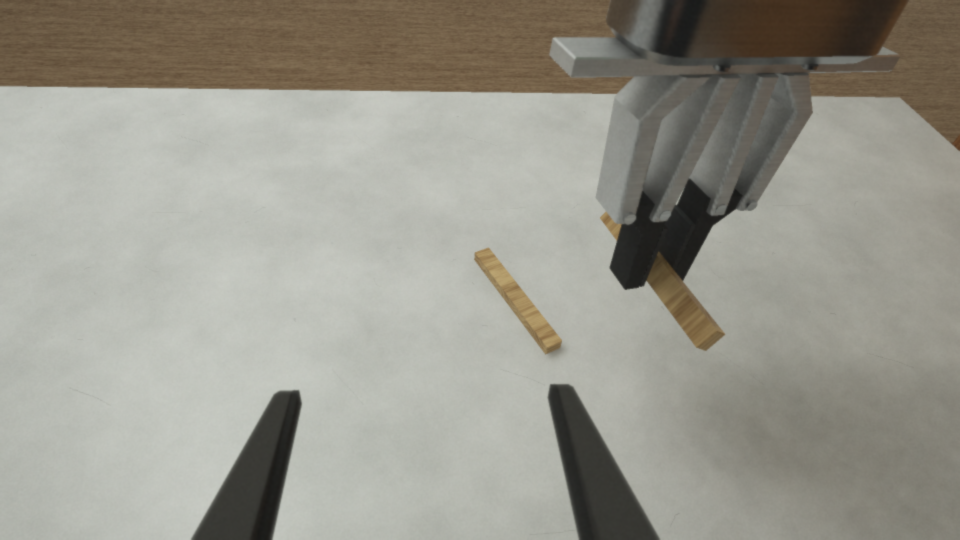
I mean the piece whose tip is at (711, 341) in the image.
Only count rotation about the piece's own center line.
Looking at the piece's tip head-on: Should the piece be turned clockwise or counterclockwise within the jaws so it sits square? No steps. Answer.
counterclockwise
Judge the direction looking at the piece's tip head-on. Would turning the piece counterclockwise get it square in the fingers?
yes
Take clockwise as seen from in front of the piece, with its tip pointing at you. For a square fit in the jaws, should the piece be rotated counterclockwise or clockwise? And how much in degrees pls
31° counterclockwise
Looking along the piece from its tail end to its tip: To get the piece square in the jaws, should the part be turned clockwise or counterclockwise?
clockwise
